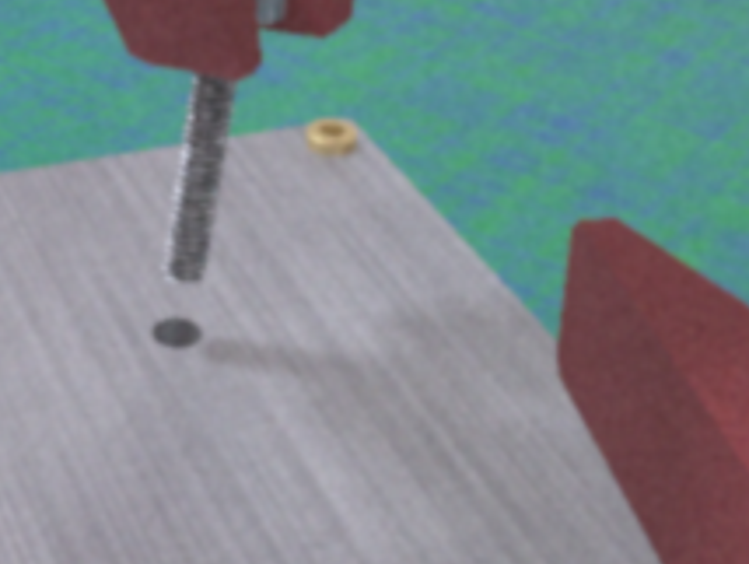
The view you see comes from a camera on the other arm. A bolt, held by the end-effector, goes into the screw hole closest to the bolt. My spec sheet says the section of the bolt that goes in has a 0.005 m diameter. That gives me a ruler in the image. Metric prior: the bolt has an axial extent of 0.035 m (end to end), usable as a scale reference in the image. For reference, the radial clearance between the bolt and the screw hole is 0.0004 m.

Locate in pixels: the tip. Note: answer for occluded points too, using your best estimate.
(182, 276)
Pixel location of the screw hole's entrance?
(177, 332)
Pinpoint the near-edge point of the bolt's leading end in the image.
(182, 286)
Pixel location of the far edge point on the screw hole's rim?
(178, 317)
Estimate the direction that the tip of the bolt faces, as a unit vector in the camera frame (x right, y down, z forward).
[-0.11, 0.91, 0.40]
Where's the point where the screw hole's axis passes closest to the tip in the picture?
(180, 272)
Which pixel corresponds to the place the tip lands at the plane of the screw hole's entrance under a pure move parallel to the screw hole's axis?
(179, 337)
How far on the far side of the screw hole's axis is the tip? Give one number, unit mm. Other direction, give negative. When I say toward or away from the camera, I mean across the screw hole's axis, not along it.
-0.9
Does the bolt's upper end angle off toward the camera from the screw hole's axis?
no
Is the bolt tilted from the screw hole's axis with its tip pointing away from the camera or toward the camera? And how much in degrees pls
9° toward
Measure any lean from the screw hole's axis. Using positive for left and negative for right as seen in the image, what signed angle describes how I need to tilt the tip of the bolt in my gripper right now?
-5°
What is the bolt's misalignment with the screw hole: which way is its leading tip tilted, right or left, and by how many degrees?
Left, 5 degrees
